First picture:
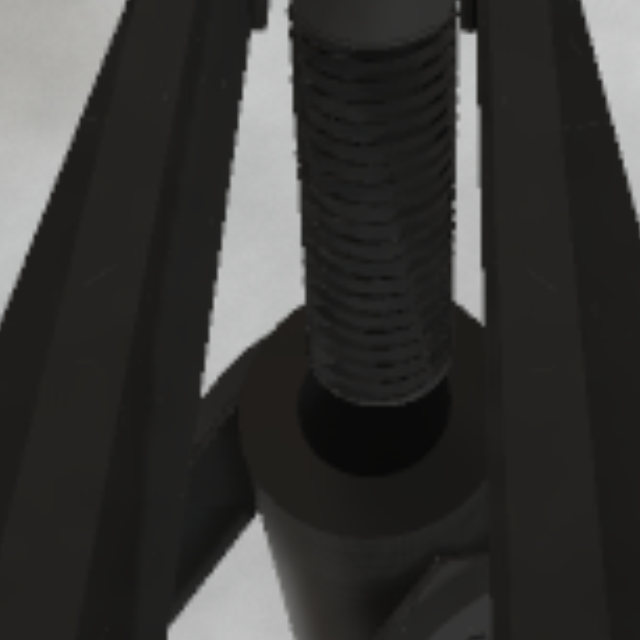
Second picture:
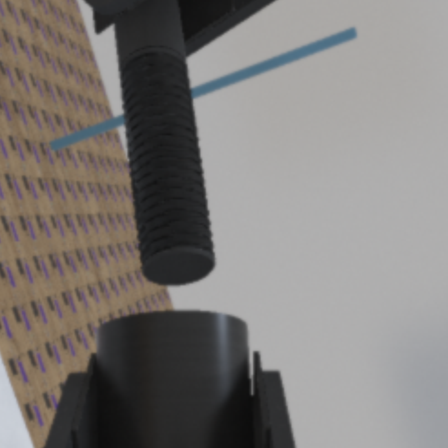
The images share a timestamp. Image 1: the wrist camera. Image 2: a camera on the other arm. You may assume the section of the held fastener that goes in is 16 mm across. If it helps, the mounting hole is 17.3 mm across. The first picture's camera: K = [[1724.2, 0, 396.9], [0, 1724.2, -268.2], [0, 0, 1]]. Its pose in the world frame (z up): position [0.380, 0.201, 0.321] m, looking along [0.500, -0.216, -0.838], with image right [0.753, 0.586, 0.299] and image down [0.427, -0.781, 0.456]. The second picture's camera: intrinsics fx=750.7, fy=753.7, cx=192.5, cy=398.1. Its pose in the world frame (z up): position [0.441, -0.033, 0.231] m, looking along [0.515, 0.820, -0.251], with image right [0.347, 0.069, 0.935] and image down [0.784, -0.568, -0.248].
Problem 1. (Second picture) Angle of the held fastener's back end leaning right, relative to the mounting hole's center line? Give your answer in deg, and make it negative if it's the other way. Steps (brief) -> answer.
Leading end at [179, 270]
50 mm back along its center line: [153, 70]
If it were straight, that would be at [169, 47]
The difference has a component of 17.5 px left
At about 4.52 px/mm, that's 17.5 / 4.52 = 3.9 mm
Its back end leans asin(3.9 / 50) = 4° that way, so its leading end points right
So: -4
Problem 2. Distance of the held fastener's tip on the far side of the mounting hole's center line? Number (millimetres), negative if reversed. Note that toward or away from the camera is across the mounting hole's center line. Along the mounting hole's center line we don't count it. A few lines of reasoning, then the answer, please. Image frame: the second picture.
The second picture: leading end at [179, 270], mounting hole at [172, 331]
The first picture: leading end at [380, 347], mounting hole at [374, 402]
Let g be the gap along the axis, d the offset away from the second picture's camera, and s the offset to the right in the second picture
s ≈ 1.9 mm
In the second picture it looks 12.4 mm out along the axis: 0.97 g - 0.25 d = 12.4
In the first picture it looks 1.6 mm across the axis (right is positive): 0.89 d + 0.45 s = 1.6
Solving: g = 13.0 mm, d = 0.8 mm
So: 0.8
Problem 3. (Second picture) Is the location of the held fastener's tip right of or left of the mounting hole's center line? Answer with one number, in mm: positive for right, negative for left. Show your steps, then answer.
Leading end at [179, 270], mounting hole at [172, 331]
Gap along the axis ≈ 13.0 mm
Pushed straight in, it lands at [181, 331]
Its miss has a component of 9.5 px right
Scale that way ≈ 4.94 px/mm
Offset = 9.5 / 4.94 = 1.9 mm
So: 1.9
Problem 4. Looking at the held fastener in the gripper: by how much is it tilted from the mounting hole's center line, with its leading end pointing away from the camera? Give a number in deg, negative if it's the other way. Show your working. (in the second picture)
Leading end at [179, 270]
50 mm back along its center line: [153, 70]
If it were straight, that would be at [169, 47]
The difference has a component of 19.5 px away from the camera
At about 2.76 px/mm, that's 19.5 / 2.76 = 7.1 mm
Its back end leans asin(7.1 / 50) = 8° that way, so its leading end points towards the camera
So: -8
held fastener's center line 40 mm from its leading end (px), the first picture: [374, 65]
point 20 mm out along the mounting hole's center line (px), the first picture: [357, 303]
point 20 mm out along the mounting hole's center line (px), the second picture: [168, 236]
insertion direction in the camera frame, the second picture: [0.04, 0.99, -0.16]
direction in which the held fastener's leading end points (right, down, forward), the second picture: [0.12, 0.95, -0.30]
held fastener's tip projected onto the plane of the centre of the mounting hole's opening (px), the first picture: [390, 410]
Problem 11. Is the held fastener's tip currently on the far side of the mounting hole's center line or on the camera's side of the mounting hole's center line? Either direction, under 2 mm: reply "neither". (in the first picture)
neither
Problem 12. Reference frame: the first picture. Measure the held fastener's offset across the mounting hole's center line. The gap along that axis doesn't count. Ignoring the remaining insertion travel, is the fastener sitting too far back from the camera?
No.
